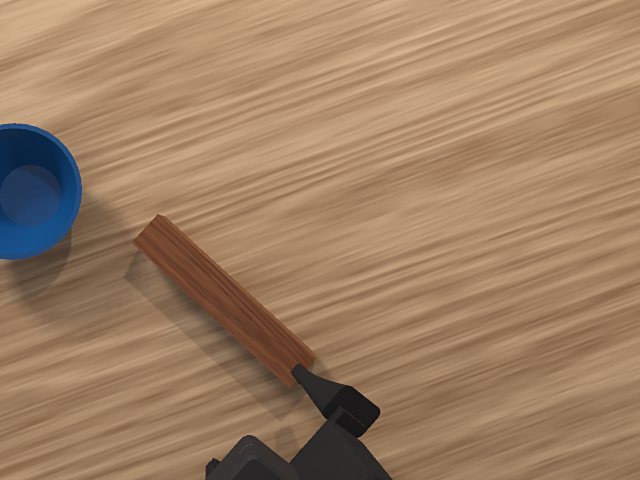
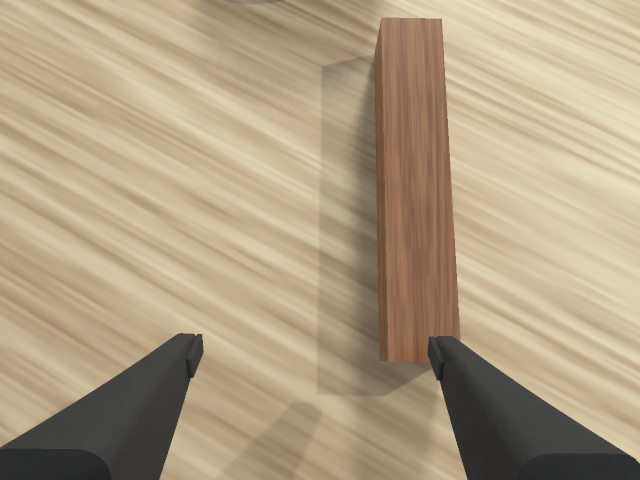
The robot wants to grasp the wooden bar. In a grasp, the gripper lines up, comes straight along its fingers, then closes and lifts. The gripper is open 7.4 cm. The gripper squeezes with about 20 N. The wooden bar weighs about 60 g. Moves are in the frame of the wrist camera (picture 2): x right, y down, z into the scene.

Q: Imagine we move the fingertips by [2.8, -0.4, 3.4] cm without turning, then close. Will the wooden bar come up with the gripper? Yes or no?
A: Yes

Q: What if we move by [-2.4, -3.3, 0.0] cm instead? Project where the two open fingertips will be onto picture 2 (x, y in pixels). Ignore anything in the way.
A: [131, 241] and [356, 243]

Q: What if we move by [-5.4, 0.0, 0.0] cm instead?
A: [38, 342] and [263, 344]

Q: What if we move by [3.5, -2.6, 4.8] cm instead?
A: [311, 256] and [482, 258]
